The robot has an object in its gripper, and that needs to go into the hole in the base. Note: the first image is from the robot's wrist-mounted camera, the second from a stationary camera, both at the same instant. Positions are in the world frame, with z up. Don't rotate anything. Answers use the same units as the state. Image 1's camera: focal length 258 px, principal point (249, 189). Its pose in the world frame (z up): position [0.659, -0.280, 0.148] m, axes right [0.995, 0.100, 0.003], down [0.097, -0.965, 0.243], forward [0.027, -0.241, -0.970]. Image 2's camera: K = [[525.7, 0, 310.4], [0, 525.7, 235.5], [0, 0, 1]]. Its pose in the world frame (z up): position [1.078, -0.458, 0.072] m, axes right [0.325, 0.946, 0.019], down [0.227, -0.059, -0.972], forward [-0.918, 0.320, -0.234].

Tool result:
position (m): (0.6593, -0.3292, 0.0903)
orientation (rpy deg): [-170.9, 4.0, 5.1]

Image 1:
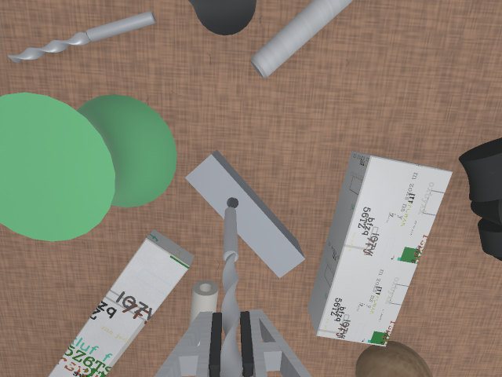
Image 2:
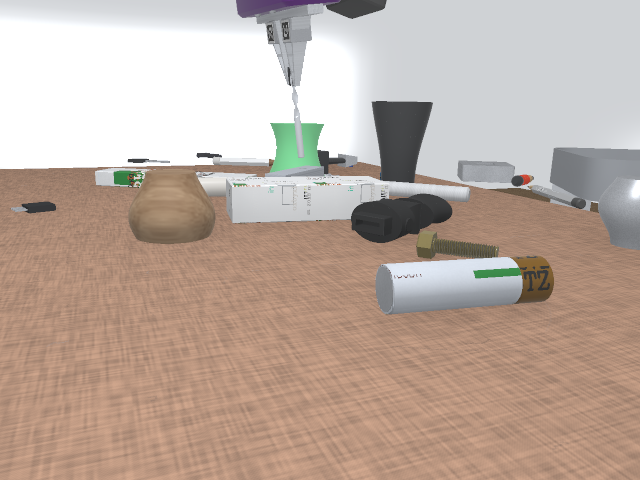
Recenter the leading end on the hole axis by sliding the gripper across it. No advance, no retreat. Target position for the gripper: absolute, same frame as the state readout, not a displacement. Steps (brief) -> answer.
Now at (0.6593, -0.3292, 0.0903)
Move by (0.0004, 0.0015, 0.0000)
x: 0.6593 + 0.0004 = 0.6597
y: -0.3292 + 0.0015 = -0.3277
z: 0.0903 + 0.0000 = 0.0903
=> (0.6597, -0.3277, 0.0903)
